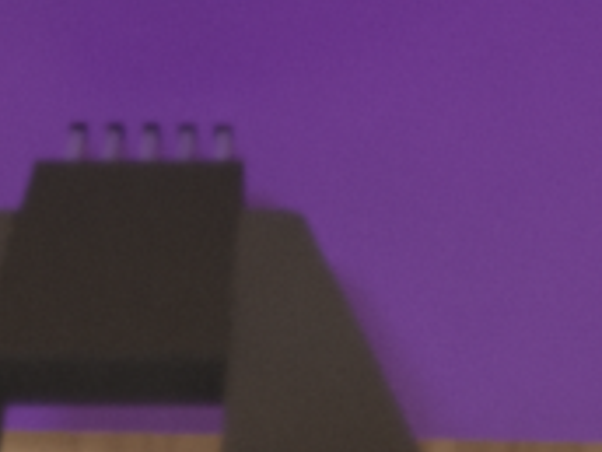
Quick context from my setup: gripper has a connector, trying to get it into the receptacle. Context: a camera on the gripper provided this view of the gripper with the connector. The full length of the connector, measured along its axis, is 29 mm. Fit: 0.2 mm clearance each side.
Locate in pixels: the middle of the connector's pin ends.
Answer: [151, 135]
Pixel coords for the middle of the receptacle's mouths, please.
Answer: [151, 132]
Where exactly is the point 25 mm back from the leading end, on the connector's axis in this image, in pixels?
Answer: [109, 338]
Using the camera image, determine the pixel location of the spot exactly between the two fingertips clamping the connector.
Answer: [131, 231]
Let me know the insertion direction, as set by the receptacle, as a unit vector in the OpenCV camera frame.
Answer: [0.03, -0.45, 0.89]
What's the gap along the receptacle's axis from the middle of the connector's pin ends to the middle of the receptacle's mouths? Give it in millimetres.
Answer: 0.3 mm
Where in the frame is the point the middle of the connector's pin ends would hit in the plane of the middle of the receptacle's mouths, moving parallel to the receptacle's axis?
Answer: [151, 133]
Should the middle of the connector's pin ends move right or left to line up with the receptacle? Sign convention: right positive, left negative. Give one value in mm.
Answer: 0.0
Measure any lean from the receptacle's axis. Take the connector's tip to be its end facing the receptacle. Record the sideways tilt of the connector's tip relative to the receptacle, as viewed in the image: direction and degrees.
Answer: Left, 2°
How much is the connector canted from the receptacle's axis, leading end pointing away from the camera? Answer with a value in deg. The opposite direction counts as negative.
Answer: 0
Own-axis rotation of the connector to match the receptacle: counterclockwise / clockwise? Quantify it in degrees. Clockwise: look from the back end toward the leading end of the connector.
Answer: 0°
